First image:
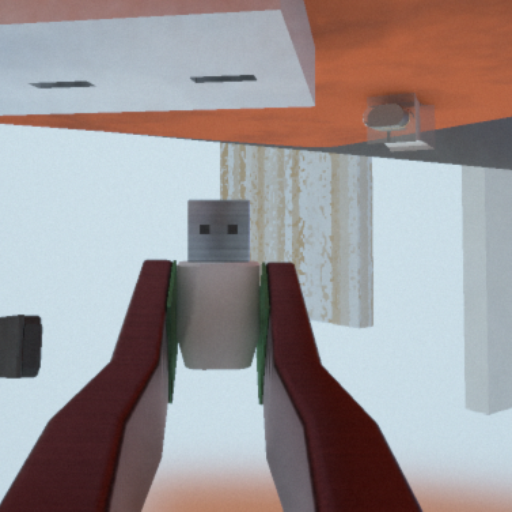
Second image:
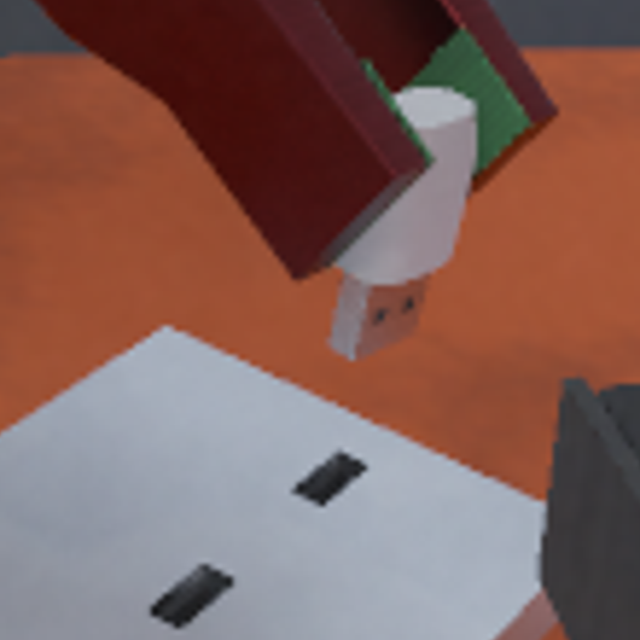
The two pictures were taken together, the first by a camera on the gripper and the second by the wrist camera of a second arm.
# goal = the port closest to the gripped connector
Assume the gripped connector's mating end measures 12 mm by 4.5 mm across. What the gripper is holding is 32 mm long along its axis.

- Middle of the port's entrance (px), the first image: (223, 78)
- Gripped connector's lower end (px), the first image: (218, 200)
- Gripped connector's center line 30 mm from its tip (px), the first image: (218, 355)
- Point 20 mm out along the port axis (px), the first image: (223, 181)
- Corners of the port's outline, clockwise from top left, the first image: (188, 77), (253, 74), (258, 80), (195, 83)
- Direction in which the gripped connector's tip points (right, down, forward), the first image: [0.00, -1.00, 0.05]
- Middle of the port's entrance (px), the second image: (330, 478)
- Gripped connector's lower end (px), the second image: (371, 340)
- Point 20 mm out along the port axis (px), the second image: (358, 354)
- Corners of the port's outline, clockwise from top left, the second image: (289, 490), (338, 450), (371, 466), (323, 507)
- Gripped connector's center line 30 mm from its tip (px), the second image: (421, 122)
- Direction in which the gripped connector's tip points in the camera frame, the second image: [-0.08, 0.78, 0.62]
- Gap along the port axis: 23.5 mm
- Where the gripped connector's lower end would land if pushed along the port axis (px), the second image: (338, 488)
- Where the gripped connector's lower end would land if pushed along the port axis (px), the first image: (219, 81)
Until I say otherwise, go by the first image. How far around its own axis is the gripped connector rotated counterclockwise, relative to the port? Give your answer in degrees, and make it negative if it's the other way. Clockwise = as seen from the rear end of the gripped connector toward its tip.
-12
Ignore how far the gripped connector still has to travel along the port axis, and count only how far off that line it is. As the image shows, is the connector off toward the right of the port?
No
